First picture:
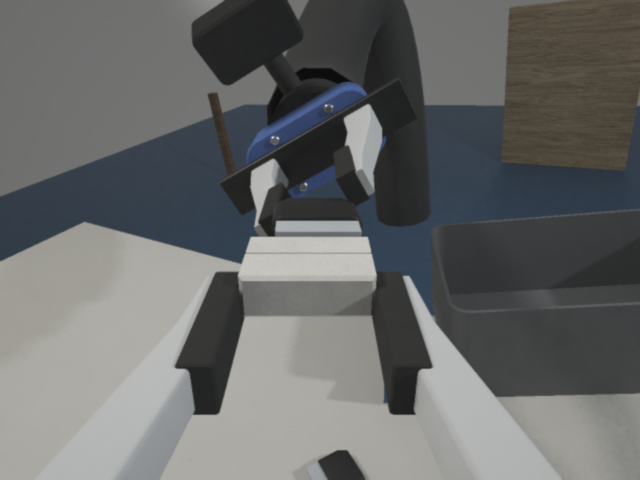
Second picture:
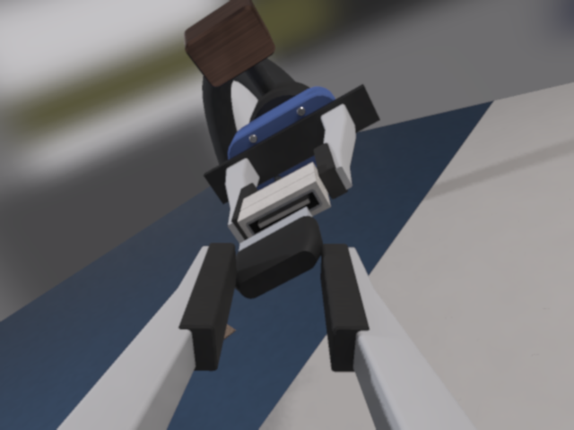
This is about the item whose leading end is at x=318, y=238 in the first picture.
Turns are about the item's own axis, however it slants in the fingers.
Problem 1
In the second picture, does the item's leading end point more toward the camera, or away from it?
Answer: Away

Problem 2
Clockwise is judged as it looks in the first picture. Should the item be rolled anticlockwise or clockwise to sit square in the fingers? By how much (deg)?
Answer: Anticlockwise, 31°

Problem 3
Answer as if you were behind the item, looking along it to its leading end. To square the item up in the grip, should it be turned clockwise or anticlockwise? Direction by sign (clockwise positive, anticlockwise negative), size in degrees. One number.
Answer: 31

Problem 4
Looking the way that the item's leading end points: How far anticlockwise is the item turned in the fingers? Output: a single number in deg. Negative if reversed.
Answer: 31
